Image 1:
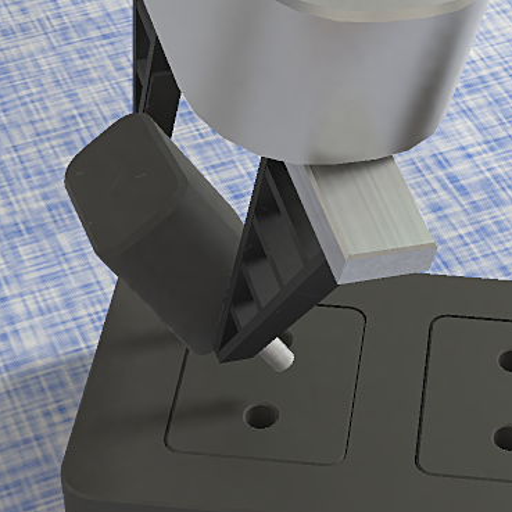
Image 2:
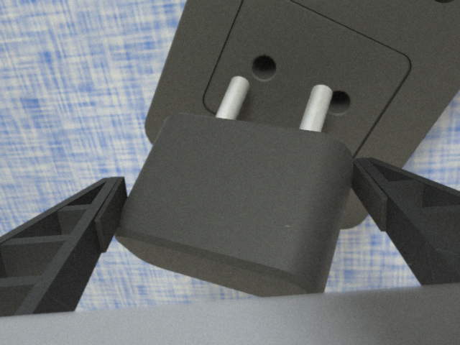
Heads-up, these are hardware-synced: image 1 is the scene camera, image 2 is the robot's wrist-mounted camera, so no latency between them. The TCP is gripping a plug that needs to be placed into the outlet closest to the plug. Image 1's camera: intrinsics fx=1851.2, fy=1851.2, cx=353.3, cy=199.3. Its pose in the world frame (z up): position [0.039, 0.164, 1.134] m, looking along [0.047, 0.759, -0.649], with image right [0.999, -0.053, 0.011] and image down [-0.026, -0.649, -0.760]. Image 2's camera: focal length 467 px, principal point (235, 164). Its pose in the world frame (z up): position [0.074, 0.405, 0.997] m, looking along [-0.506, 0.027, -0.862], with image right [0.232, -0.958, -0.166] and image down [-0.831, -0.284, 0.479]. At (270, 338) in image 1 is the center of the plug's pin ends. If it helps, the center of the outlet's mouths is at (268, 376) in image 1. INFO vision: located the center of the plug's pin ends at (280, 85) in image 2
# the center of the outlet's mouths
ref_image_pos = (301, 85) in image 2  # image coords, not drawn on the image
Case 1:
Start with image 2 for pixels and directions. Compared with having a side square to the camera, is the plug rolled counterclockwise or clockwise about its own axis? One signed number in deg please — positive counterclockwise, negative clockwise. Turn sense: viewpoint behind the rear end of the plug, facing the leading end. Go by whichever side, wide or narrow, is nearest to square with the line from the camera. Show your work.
Across its leading end, its midline runs from (232, 80) to (332, 90)
Square to the camera, that would run from (231, 67) to (330, 103)
So it's rolled about 23° counterclockwise
So: 23
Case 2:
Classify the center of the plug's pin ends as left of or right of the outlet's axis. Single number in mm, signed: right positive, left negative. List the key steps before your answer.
Leading end at (280, 85), outlet at (301, 85)
Gap along the axis ≈ 5.1 mm
Pushed straight in, it lands at (282, 77)
Its miss has a component of 19.7 px left
Scale that way ≈ 4.35 px/mm
Offset = 19.7 / 4.35 = 4.5 mm
So: -4.5
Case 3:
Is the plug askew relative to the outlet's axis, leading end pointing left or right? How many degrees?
Right, 7 degrees
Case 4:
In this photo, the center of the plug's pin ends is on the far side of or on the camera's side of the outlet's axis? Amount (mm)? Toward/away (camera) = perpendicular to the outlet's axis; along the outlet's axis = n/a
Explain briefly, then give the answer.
Image 2: leading end at (280, 85), outlet at (301, 85)
Image 1: leading end at (270, 338), outlet at (268, 376)
Let g be the gap along the axis, d the offset away from image 2's camera, and s the offset to the right in image 2
s ≈ -4.5 mm
In image 2 it looks 0.5 mm out along the axis: 0.33 g + 0.94 d + 0.06 s = 0.5
In image 1 it looks 6.9 mm out along the axis: 0.7 g - 0.08 d - 0.71 s = 6.9
Solving: g = 5.2 mm, d = -1.0 mm
So: Camera's side, 1.0 mm
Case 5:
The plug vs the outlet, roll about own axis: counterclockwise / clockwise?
Counterclockwise
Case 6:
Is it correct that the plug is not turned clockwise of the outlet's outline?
Yes
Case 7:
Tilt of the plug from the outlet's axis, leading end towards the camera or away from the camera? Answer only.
Towards
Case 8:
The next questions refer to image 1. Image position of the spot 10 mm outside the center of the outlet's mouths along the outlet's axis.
(267, 337)
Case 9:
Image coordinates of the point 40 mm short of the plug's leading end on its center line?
(133, 193)
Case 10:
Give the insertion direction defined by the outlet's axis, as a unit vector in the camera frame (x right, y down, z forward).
[-0.01, 0.76, 0.65]
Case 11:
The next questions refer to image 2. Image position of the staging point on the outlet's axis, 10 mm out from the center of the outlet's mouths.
(299, 101)
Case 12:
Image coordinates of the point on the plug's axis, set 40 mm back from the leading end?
(218, 252)
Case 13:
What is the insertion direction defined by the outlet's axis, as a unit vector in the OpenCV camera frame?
[0.17, -0.48, 0.86]
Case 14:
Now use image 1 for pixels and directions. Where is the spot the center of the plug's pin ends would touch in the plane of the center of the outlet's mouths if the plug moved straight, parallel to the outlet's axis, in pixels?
(270, 358)
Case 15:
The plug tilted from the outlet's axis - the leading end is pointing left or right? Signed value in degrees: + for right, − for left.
34
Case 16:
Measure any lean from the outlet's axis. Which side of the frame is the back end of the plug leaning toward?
Left
